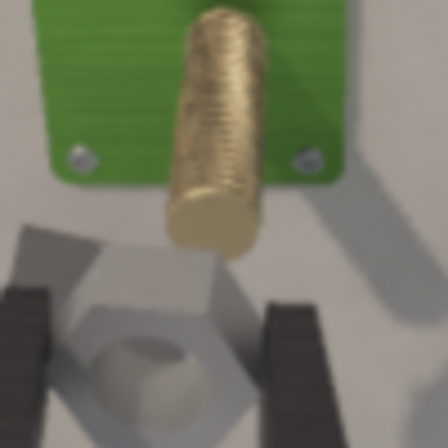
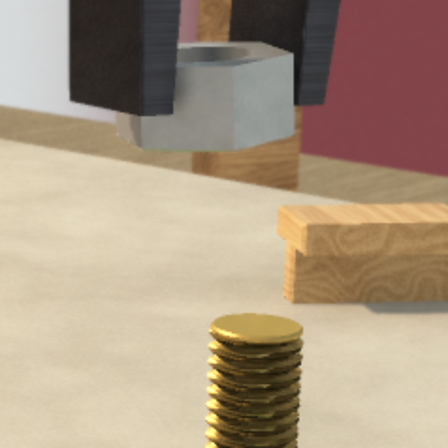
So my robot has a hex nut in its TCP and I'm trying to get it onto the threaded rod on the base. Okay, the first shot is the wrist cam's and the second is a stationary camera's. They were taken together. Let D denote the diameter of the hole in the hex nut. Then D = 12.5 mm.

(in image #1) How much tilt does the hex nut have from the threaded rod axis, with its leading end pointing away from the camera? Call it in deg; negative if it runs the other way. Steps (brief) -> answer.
If it were straight, the hex nut would be seen about 42° from end-on
It's seen about 41° from end-on
Its rear end leans 42 - 41 = 1° closer to the camera, so its leading end points farther from the camera
So: 1

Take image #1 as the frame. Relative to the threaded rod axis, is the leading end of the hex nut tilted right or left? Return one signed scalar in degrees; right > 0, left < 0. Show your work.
Leading end at (164, 318)
10 mm back along its center line: (149, 383)
If it were straight, that would be at (156, 386)
The difference has a component of 6.9 px left
At about 10.09 px/mm, that's 6.9 / 10.09 = 0.7 mm
Its rear end leans asin(0.7 / 10) = 4° that way, so its leading end points right
So: 4

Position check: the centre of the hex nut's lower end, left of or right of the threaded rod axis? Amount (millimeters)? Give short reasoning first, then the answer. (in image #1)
Leading end at (164, 318), threaded rod at (212, 228)
Gap along the axis ≈ 23.6 mm
Pushed straight on, it lands at (179, 184)
Its miss has a component of 37.5 px left
Scale that way ≈ 8.33 px/mm
Offset = 37.5 / 8.33 = 4.5 mm
So: left, 4.5 mm

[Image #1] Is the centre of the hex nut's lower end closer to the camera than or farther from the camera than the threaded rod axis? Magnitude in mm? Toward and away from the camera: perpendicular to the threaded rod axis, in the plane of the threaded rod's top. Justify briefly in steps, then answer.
Image #1: leading end at (164, 318), threaded rod at (212, 228)
Image #2: leading end at (204, 136), threaded rod at (256, 324)
Let g be the gap along the axis, d the offset away from image #1's camera, and s the offset to the right in image #1
s ≈ -4.5 mm
In image #1 it looks 9.8 mm out along the axis: 0.62 g + 0.78 d + 0.02 s = 9.8
In image #2 it looks 22.9 mm out along the axis: 0.96 g - 0.18 d + 0.19 s = 22.9
Solving: g = 23.6 mm, d = -6.1 mm
So: closer, 6.1 mm

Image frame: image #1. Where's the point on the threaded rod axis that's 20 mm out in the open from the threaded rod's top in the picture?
(204, 342)

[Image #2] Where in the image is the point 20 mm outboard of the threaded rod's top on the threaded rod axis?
(264, 168)

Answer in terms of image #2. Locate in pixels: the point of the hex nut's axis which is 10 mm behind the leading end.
(201, 55)

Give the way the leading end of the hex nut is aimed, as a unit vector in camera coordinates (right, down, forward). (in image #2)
[0.06, 0.97, 0.24]

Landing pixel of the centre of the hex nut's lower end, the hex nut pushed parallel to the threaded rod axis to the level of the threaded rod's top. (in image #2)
(196, 319)
